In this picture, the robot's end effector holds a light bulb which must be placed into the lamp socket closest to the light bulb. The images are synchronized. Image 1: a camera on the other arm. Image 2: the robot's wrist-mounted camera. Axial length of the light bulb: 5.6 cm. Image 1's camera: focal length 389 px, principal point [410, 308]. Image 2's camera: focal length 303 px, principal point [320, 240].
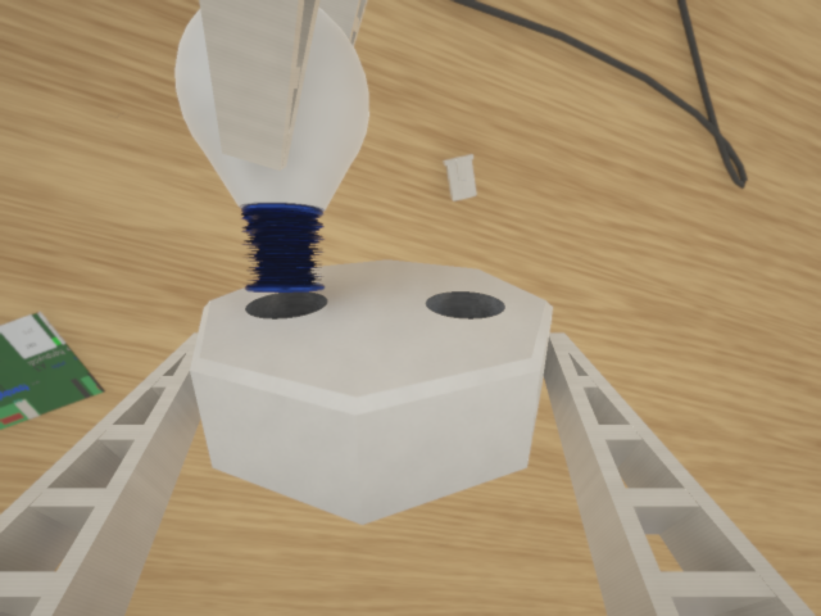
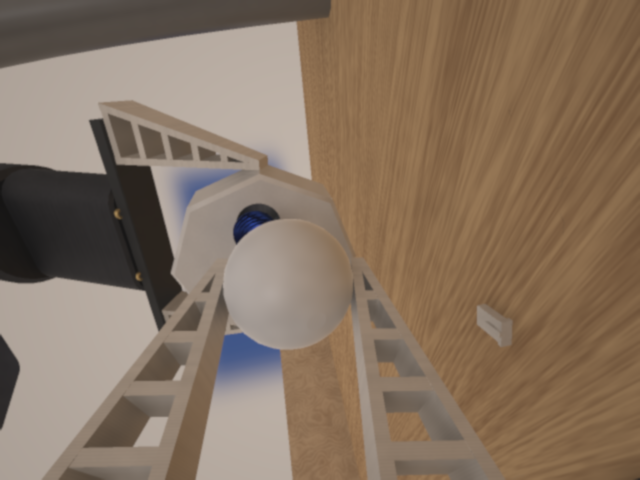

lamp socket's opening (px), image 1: [287, 303]
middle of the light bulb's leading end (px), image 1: [286, 290]
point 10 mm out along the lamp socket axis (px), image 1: [282, 259]
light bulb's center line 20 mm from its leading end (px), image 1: [282, 194]
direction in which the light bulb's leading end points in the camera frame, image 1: [0.00, 1.00, 0.10]
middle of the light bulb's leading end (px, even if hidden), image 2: [253, 230]
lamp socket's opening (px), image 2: [258, 224]
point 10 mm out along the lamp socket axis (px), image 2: [259, 235]
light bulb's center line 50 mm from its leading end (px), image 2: [305, 306]
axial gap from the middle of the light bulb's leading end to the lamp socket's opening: 3.8 mm
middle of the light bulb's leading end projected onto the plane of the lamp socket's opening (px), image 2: [254, 226]
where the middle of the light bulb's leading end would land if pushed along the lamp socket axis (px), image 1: [288, 307]
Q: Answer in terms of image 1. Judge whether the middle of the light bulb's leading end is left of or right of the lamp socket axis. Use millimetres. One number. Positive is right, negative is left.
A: 0.0
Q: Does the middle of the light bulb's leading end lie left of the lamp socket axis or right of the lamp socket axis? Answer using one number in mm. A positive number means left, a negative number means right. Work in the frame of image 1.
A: 0.0
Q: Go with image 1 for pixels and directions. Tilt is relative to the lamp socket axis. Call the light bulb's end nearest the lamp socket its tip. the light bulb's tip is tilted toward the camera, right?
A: yes
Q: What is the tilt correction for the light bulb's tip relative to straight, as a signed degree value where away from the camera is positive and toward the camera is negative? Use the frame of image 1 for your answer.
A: +15°
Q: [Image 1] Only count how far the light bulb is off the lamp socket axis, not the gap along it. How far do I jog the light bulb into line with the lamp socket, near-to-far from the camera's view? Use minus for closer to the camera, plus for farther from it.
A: +2.1 mm
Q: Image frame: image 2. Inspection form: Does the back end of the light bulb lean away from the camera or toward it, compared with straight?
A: The back end leans 2° toward the camera.
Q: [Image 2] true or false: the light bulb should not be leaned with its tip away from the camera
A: true
